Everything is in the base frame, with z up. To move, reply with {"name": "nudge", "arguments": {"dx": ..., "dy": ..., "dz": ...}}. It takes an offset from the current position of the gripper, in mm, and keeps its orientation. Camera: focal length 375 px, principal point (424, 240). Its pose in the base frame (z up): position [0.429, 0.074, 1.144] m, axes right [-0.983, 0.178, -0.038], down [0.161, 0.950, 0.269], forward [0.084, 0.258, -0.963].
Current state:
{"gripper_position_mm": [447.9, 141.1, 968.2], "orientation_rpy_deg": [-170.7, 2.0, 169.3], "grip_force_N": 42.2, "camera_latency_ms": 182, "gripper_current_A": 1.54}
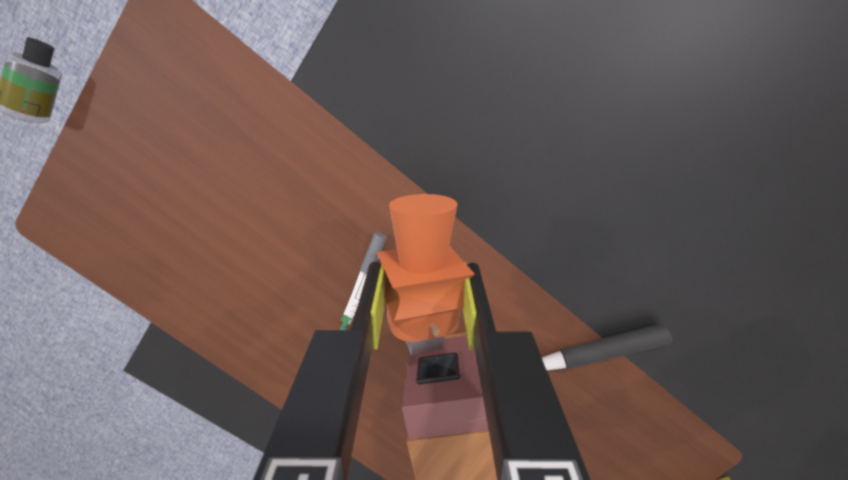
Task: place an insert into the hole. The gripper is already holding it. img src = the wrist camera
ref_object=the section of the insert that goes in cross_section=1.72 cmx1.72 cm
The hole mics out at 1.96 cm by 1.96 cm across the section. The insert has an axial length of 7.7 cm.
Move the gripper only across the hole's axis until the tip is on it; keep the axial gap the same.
{"name": "nudge", "arguments": {"dx": -4.8, "dy": 0.0, "dz": -6.8}}
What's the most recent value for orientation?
[-170.7, 2.0, 169.3]
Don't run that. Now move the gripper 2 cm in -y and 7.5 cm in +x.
{"name": "nudge", "arguments": {"dx": 75.0, "dy": -20.0, "dz": 0.0}}
